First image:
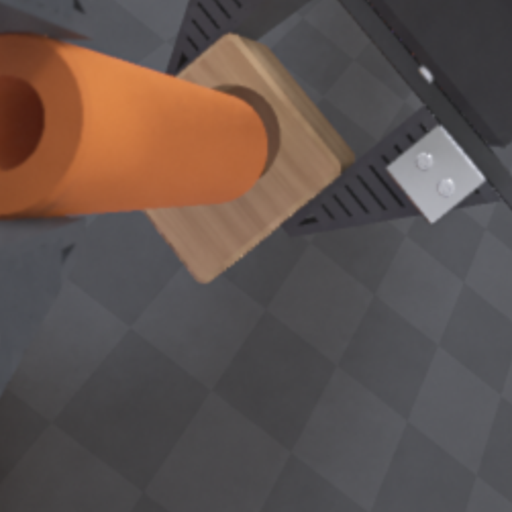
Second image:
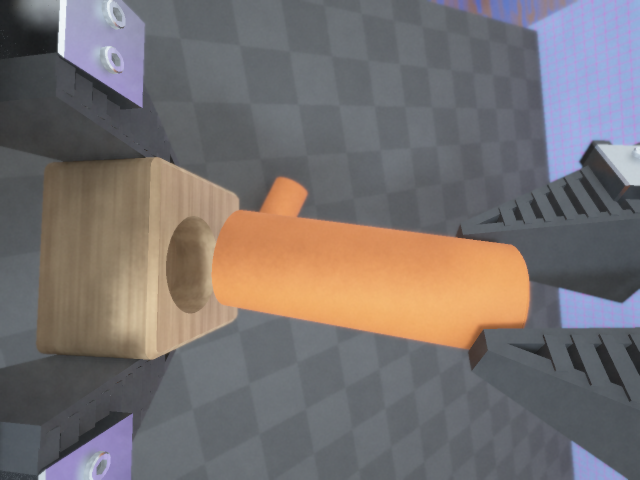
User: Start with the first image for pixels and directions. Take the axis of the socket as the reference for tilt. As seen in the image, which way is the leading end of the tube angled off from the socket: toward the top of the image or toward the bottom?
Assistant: bottom

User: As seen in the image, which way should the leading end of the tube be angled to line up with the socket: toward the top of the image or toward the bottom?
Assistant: top

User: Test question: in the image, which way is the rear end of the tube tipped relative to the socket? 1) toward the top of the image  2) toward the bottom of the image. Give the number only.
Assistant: 1

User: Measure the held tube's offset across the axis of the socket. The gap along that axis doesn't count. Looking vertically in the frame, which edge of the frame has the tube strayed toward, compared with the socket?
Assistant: The bottom edge

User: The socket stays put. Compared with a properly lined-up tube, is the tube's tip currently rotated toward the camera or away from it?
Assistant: The tip is rotated 3.4° toward the camera.

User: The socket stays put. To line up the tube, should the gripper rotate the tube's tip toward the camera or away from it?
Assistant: Rotate the tip 3.4° away from the camera.
